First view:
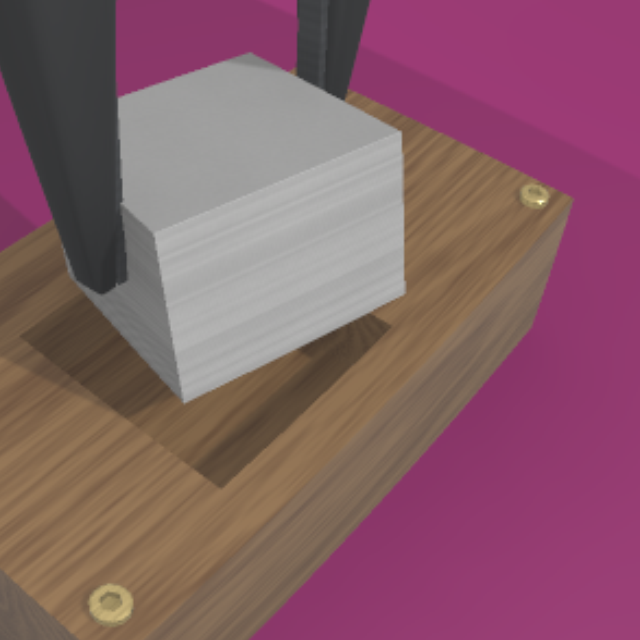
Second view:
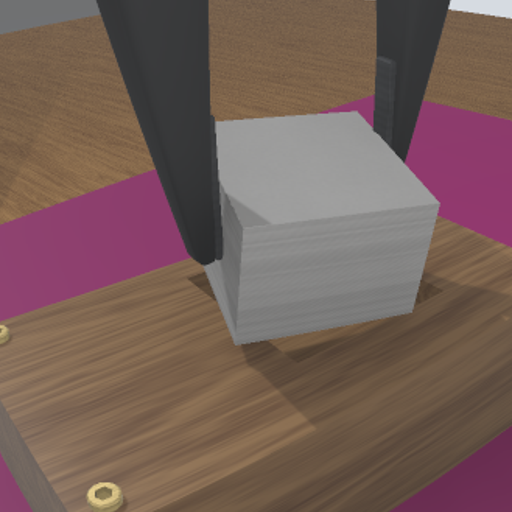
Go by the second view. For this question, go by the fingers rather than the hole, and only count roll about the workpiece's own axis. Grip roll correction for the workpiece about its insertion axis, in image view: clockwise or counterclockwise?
counterclockwise

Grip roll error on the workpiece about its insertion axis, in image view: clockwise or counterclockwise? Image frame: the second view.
clockwise

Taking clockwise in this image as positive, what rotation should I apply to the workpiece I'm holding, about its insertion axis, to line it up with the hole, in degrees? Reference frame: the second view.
-17°

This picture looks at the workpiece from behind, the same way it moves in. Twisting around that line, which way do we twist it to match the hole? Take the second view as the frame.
Counterclockwise.

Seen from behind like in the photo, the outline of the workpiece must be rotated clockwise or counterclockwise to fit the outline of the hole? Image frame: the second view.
counterclockwise

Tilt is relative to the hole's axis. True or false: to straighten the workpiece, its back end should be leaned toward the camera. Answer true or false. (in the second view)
false

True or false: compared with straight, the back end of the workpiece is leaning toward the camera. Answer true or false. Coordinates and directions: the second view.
true

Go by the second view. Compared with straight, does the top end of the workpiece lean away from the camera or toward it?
toward

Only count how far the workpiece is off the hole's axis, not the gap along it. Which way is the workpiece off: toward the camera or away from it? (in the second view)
Toward the camera, 3 mm.

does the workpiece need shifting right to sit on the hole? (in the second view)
yes

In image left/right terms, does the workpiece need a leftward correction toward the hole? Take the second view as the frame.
No

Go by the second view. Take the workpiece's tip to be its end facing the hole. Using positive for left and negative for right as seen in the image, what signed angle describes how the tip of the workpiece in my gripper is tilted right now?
7°

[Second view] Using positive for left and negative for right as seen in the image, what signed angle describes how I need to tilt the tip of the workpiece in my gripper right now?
-7°
